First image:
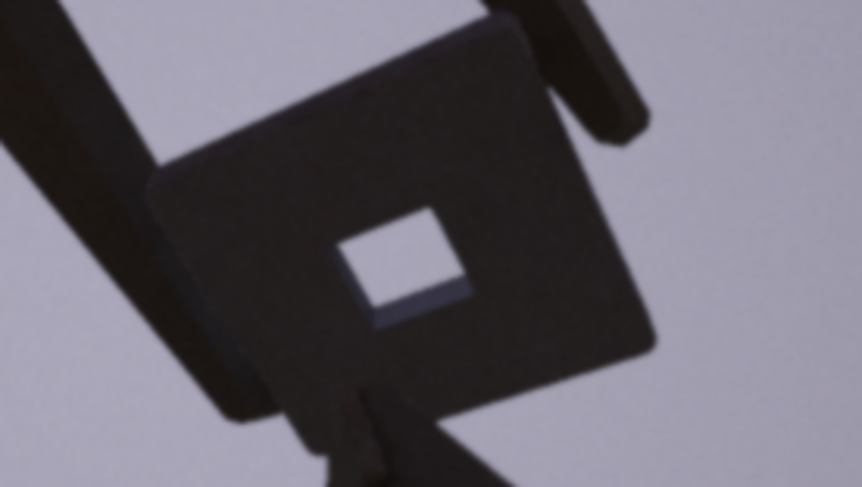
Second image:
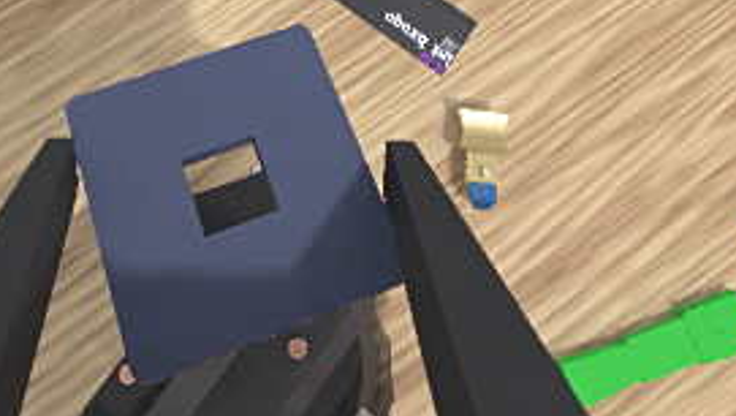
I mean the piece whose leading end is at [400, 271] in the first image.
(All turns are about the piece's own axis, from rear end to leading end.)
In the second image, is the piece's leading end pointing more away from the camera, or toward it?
away
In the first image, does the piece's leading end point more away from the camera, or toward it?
toward
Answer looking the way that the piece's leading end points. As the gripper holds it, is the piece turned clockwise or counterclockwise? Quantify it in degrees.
counterclockwise, 20°
